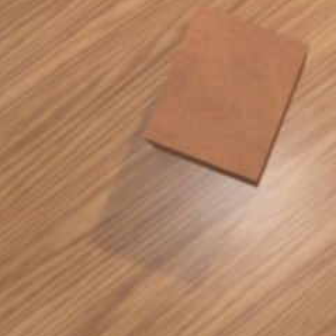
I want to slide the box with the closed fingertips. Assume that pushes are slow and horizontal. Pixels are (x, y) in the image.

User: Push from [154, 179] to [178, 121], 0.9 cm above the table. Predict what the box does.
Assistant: It slides, and turns clockwise by about 5° (seen from above).
